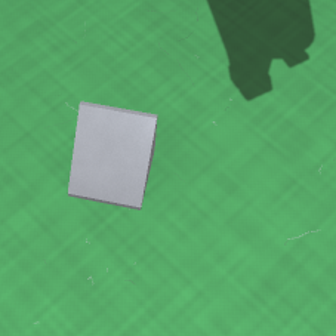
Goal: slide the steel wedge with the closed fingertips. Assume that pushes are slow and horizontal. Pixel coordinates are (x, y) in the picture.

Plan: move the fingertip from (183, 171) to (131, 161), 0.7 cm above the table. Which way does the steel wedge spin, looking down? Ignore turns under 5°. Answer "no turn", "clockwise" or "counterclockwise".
no turn
